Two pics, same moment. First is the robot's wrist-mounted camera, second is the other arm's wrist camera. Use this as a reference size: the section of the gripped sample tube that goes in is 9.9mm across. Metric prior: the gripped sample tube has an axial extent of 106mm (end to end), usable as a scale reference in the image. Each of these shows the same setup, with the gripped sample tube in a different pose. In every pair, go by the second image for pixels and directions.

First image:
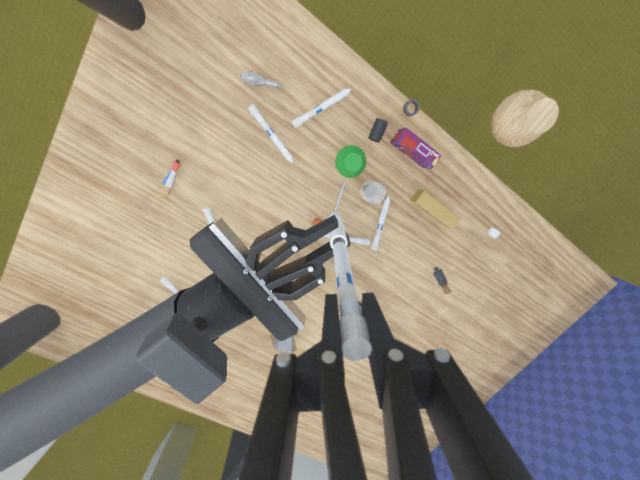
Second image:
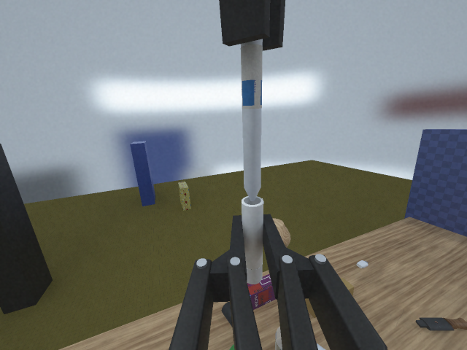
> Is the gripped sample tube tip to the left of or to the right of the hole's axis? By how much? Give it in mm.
0.0 mm

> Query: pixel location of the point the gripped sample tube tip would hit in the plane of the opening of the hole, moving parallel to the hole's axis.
[252, 200]

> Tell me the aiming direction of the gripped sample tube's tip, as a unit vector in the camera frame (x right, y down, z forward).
[0.04, 0.93, 0.35]

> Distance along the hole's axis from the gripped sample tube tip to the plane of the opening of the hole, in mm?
0.2 mm

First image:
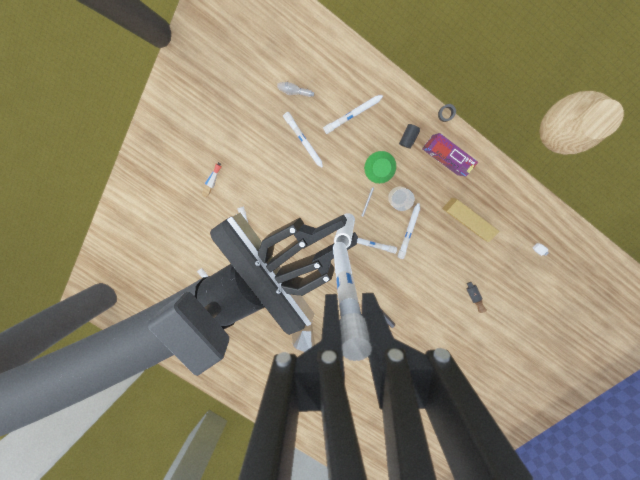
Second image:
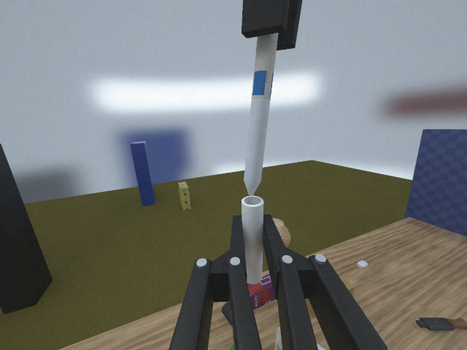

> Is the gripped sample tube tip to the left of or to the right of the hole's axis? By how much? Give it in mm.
1.0 mm left

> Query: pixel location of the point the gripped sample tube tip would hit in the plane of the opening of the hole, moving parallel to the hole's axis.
[250, 202]

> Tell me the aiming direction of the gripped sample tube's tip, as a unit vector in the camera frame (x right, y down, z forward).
[-0.08, 0.97, 0.23]

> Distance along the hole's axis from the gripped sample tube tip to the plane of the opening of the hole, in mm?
4.9 mm

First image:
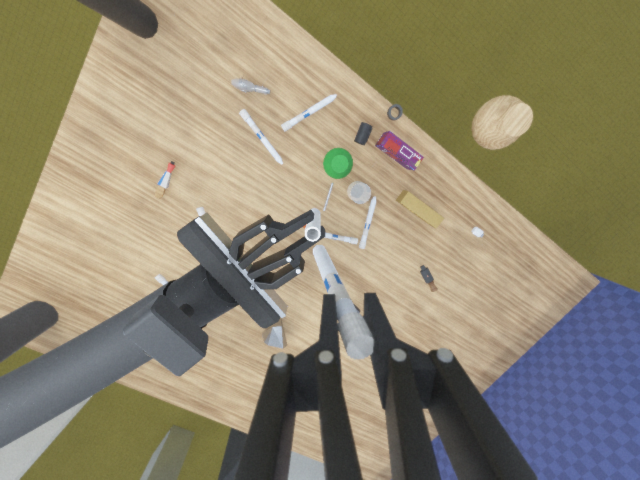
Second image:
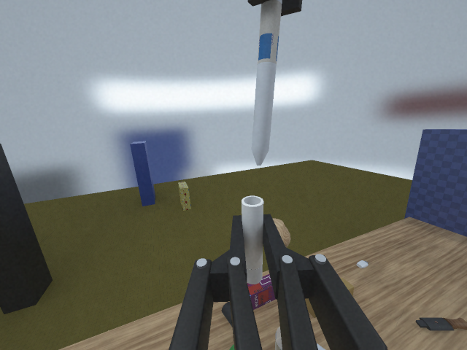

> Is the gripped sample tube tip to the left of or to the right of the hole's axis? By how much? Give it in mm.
3.8 mm right

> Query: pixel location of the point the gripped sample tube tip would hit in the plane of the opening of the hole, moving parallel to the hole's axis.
[258, 198]

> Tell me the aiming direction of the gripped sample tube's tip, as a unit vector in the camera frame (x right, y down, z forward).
[-0.05, 0.98, 0.21]

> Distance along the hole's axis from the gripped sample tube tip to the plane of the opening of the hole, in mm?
21.4 mm

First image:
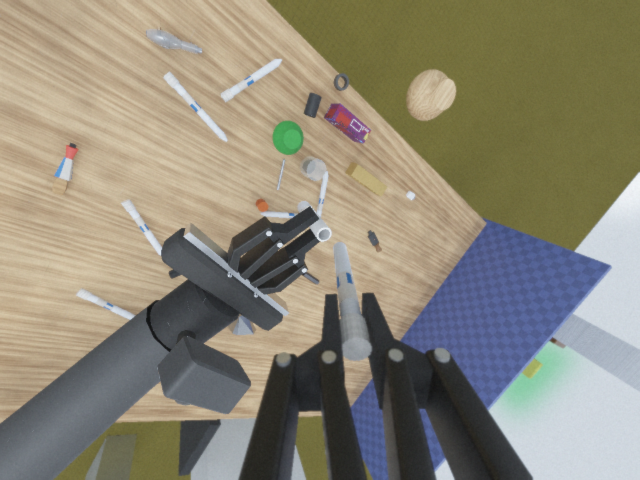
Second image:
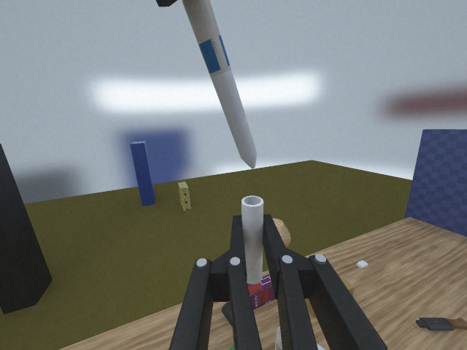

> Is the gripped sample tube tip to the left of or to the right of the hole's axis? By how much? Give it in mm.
0.6 mm right

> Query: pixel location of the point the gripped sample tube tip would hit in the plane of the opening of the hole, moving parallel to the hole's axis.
[253, 196]

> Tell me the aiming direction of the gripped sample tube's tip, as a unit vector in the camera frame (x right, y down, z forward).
[0.33, 0.78, 0.52]

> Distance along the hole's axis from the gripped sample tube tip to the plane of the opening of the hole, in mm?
19.4 mm

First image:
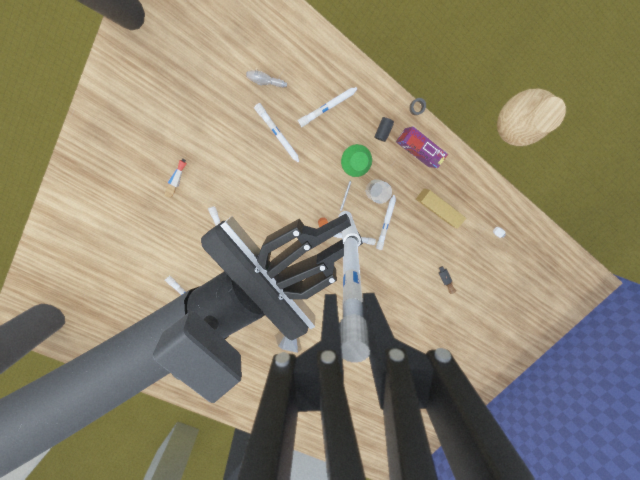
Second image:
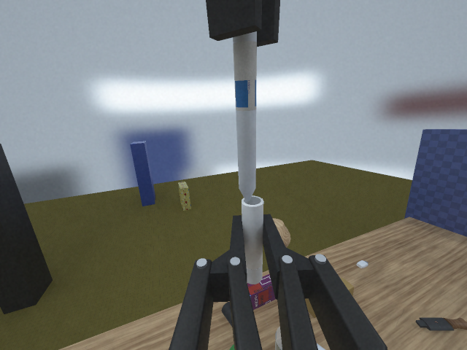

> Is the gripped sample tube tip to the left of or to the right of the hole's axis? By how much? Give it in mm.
2.9 mm left

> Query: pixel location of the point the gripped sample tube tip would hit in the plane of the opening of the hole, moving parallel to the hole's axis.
[247, 200]

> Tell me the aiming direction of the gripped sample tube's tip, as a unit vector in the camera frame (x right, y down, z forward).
[0.05, 0.89, 0.45]

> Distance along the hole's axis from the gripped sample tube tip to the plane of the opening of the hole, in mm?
0.3 mm
